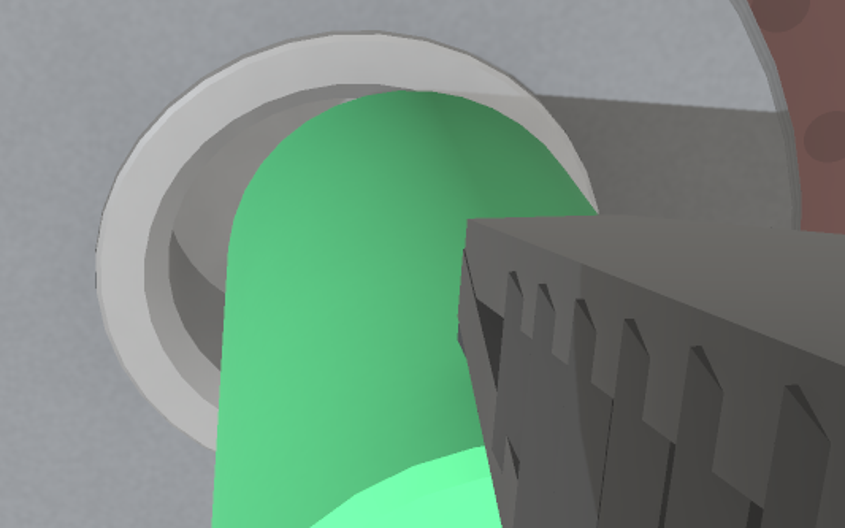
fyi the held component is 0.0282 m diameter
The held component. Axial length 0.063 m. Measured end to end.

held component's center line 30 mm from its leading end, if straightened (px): (493, 508)
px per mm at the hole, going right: 12.5

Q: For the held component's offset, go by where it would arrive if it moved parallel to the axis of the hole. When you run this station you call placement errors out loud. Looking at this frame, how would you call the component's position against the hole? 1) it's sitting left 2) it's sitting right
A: 2

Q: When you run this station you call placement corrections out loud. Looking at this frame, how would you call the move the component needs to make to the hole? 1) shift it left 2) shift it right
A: 1

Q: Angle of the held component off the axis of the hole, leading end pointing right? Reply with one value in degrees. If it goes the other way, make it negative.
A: 1

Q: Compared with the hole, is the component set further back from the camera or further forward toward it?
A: Further forward

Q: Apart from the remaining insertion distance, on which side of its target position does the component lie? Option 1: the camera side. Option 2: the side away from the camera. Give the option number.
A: 1
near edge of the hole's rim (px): (298, 116)
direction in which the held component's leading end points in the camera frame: [0.09, -0.19, 0.98]

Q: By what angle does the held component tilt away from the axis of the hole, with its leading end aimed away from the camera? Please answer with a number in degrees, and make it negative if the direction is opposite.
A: 11
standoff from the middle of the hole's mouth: 2.9 mm
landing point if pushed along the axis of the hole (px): (402, 249)
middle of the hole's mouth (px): (348, 272)
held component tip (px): (408, 267)
